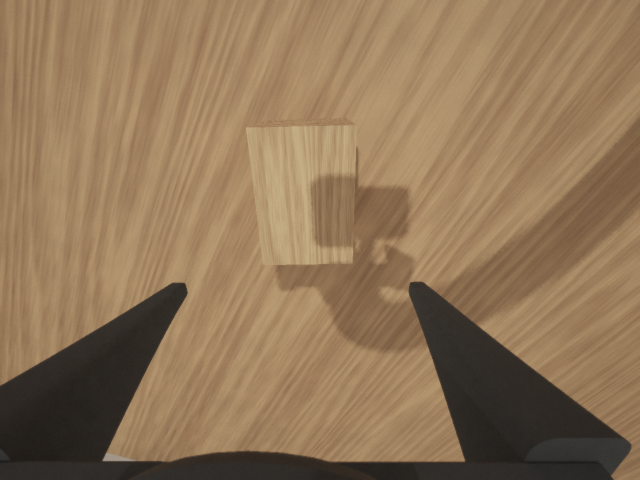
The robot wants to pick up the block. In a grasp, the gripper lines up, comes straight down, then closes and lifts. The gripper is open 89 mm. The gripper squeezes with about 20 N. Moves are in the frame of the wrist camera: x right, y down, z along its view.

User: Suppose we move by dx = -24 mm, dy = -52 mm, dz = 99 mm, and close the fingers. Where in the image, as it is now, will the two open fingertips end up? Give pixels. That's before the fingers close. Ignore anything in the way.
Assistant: (216, 196) and (335, 195)

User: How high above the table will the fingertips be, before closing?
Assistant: 41 mm

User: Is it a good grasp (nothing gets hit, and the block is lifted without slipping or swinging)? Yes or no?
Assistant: No

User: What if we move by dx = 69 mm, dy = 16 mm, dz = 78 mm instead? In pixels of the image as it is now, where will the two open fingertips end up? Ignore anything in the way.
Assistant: (342, 292) and (475, 292)

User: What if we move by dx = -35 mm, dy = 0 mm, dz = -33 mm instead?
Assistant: (10, 308) and (321, 307)

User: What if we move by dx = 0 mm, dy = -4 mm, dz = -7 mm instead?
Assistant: (177, 280) and (415, 279)

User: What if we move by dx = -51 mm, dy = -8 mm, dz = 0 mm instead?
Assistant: (59, 267) and (281, 266)

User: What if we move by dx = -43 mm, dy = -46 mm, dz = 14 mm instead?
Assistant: (106, 180) and (303, 179)

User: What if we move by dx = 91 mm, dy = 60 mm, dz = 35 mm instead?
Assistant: (391, 392) and (563, 392)

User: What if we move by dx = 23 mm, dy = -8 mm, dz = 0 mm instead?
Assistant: (243, 268) and (466, 268)

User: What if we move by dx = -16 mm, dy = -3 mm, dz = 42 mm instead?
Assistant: (193, 269) and (356, 268)
